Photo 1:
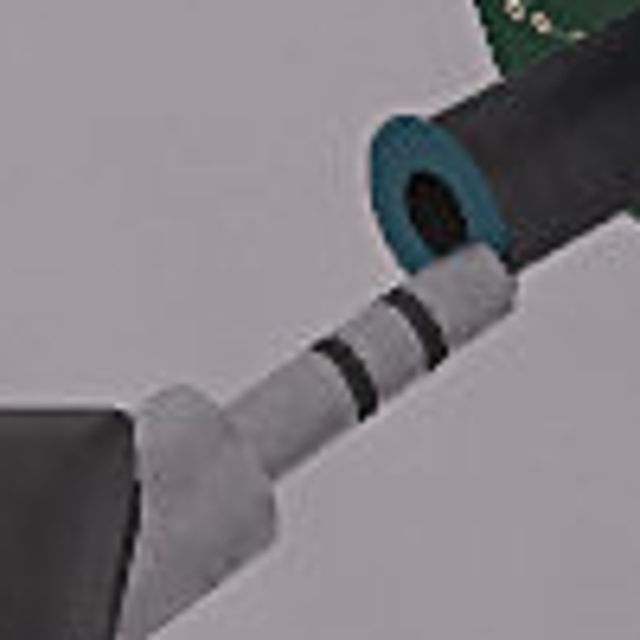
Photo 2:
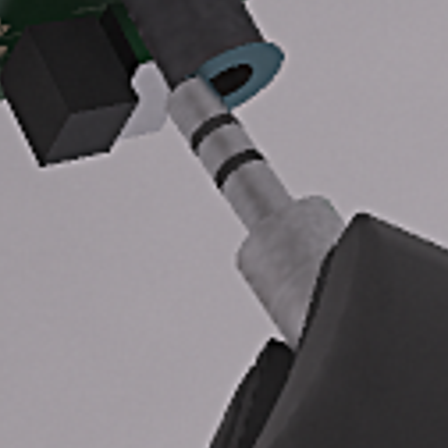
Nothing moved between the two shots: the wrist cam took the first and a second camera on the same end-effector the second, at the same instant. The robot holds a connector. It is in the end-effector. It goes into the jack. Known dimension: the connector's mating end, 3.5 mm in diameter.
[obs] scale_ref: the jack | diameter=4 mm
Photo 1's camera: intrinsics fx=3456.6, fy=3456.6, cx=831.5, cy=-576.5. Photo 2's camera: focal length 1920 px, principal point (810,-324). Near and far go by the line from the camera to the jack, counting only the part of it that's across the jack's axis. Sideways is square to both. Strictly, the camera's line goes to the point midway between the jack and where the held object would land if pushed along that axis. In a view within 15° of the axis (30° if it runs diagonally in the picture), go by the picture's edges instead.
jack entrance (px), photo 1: (437,215)
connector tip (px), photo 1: (496,270)
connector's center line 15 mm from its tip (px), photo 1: (197,481)
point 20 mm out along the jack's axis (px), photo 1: (25,439)
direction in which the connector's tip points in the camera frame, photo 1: [0.68, -0.37, 0.63]
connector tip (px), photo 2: (184,90)
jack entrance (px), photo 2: (227,81)
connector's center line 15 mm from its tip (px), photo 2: (292,246)
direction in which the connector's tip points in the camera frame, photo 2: [-0.64, -0.59, 0.49]
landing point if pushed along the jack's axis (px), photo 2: (182,86)
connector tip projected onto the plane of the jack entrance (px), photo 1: (502,267)
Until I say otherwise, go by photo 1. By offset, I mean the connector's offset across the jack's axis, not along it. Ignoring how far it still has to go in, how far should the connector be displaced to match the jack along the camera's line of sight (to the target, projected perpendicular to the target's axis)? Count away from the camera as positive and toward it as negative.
+2 mm
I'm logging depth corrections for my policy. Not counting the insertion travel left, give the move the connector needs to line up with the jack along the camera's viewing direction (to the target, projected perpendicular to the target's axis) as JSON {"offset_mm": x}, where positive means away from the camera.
{"offset_mm": 2}
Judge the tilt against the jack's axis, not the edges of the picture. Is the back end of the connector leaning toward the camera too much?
No
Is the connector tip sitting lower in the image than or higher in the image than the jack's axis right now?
lower
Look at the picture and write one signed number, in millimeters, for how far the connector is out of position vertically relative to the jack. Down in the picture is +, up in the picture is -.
+3 mm
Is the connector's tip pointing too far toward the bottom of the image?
No
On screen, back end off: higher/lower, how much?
Lower, 5°
